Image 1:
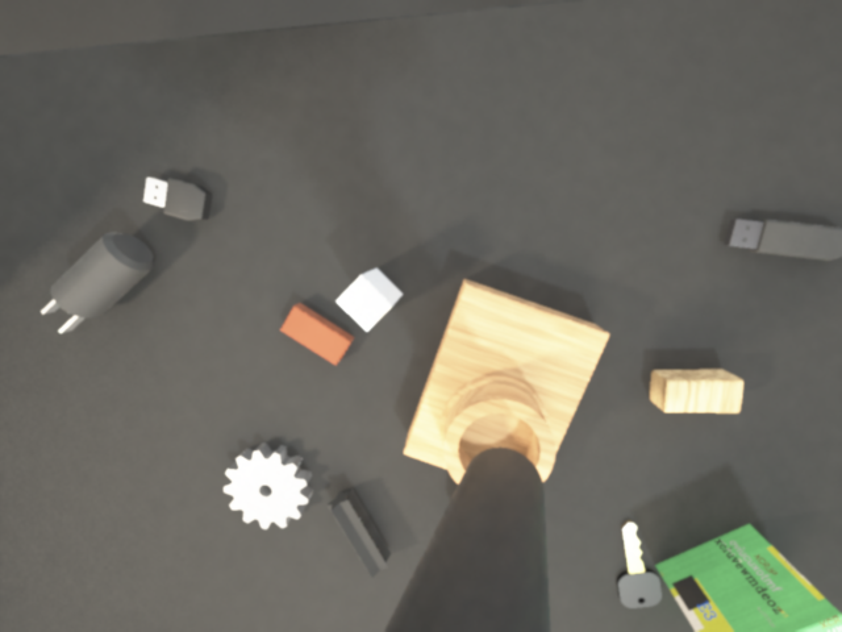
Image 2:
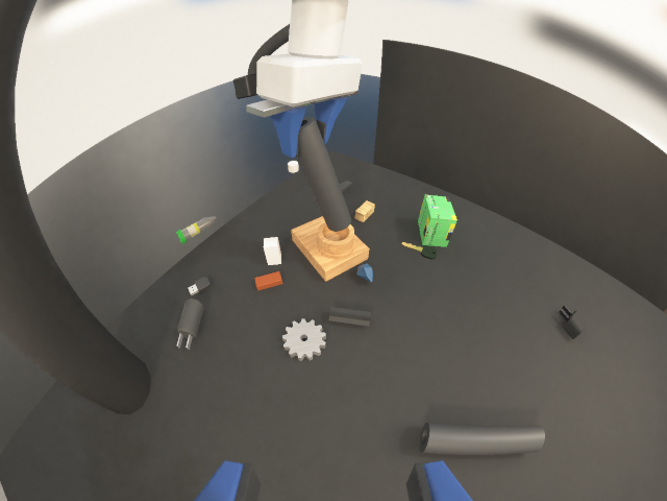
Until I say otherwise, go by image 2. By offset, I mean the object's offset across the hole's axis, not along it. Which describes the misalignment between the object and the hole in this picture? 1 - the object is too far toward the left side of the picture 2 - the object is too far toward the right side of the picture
2
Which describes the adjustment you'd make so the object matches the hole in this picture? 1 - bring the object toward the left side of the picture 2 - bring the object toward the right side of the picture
1
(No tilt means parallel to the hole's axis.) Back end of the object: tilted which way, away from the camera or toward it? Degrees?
Toward the camera, 2°
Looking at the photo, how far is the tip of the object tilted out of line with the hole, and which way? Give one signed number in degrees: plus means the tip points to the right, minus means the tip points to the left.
17°
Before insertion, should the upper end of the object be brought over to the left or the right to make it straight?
right
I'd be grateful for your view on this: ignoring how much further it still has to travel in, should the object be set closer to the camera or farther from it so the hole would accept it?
farther
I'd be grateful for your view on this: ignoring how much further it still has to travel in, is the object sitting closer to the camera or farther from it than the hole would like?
closer
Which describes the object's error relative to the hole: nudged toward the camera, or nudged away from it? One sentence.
It's nudged toward the camera.
